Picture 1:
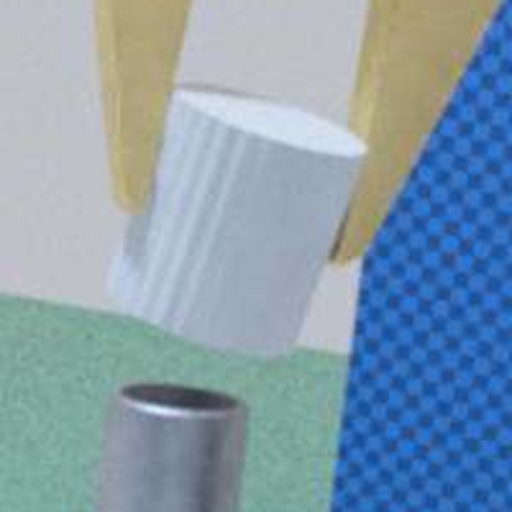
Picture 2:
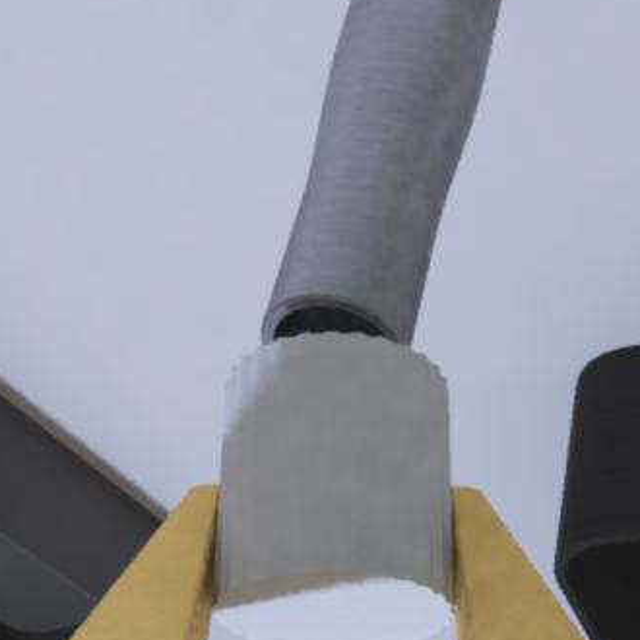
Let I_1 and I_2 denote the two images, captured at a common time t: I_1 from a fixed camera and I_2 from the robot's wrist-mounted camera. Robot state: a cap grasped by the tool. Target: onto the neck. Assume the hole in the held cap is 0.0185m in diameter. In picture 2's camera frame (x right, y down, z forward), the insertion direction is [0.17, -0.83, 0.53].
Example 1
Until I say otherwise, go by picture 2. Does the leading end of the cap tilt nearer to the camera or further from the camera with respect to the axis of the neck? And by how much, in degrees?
7.7 degrees nearer
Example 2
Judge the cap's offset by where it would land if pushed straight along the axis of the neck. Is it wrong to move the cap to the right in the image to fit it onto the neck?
Yes
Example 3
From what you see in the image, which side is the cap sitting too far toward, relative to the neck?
The right
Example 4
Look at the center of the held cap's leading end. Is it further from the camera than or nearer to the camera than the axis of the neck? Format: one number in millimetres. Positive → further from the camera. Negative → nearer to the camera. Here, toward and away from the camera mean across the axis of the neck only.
-5
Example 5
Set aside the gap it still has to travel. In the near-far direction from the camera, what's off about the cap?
It's too near the camera.
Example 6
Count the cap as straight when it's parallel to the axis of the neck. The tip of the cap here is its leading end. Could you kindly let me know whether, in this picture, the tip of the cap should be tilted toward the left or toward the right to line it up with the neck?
The tip should be tilted toward the right.
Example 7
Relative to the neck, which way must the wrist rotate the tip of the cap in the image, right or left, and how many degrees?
Right, 11.9 degrees
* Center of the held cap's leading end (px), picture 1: [200, 314]
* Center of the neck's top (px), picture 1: [179, 397]
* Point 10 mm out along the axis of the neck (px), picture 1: [188, 313]
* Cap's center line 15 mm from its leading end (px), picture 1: [241, 197]
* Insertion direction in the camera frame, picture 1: [-0.09, 0.98, 0.19]
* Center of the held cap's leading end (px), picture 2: [337, 393]
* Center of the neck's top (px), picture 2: [333, 350]
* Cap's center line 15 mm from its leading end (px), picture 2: [335, 523]
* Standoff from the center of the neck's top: 9 mm
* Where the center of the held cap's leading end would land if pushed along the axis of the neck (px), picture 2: [354, 328]
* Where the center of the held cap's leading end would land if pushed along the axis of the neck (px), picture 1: [191, 390]
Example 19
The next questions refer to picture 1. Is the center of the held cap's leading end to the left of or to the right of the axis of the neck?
Right
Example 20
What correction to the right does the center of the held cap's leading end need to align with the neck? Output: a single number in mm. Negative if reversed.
-1
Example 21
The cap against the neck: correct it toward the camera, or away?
toward the camera
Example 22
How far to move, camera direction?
5 mm toward the camera.
